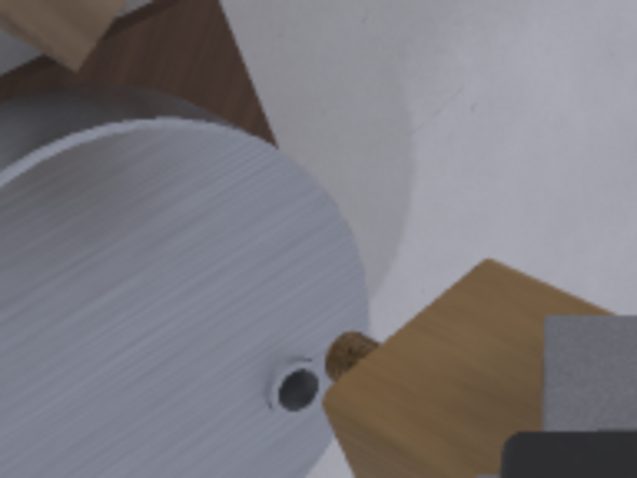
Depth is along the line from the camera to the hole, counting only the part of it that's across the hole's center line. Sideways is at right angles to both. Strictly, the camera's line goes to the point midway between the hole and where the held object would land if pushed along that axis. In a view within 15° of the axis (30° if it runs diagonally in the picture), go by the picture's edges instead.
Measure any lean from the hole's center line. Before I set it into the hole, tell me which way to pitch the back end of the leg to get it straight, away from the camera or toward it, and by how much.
Toward the camera by 3°

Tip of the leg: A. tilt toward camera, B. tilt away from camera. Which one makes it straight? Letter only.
B

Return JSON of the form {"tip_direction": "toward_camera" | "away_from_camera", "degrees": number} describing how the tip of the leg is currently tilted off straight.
{"tip_direction": "toward_camera", "degrees": 3}

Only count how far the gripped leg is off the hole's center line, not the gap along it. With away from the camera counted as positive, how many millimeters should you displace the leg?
31.0 mm

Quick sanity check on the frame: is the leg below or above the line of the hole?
Above

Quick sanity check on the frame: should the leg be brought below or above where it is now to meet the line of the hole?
Below

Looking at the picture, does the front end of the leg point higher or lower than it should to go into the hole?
lower

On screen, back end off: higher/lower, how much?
Higher, 5°
